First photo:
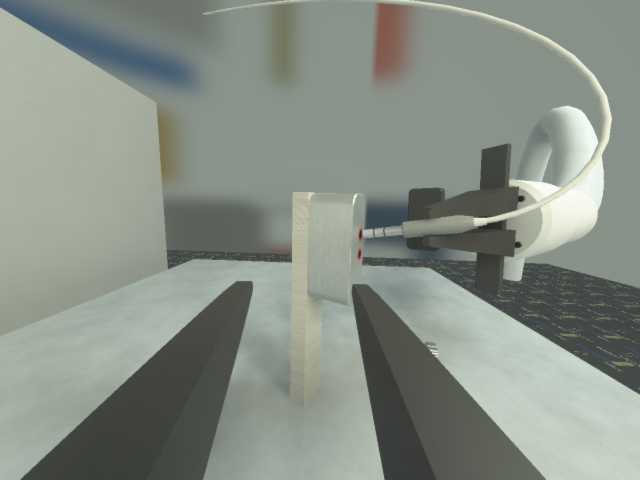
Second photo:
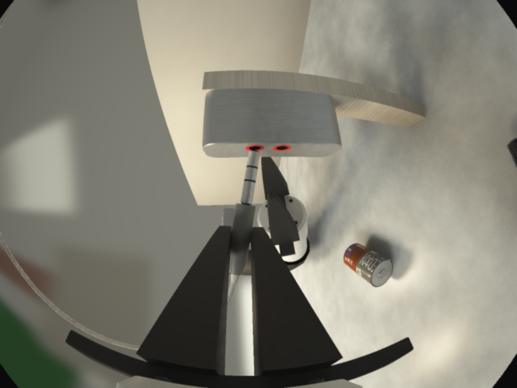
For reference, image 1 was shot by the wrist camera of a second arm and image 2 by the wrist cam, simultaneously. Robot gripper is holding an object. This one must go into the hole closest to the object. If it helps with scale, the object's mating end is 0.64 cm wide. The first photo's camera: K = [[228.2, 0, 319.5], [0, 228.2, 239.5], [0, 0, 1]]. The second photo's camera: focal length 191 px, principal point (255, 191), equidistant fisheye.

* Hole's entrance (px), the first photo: (360, 234)
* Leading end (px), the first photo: (362, 234)
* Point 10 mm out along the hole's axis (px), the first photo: (373, 235)
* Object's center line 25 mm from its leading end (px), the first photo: (396, 230)
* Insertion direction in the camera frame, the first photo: [-0.88, -0.10, 0.47]
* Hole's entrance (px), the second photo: (254, 148)
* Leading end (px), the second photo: (254, 151)
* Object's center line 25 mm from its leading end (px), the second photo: (247, 195)
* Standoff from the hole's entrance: 2 mm
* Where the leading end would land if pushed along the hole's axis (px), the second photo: (254, 148)
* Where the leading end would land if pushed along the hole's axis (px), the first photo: (360, 234)
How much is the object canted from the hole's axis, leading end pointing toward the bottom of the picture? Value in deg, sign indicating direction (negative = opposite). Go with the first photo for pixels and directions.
10.4
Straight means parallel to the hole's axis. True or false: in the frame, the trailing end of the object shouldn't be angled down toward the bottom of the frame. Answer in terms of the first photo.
False
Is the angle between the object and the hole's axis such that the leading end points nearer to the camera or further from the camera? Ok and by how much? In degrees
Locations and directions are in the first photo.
Further, 4.8 degrees
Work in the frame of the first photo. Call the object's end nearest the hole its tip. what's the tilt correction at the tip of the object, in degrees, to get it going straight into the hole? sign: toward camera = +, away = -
+4.8°
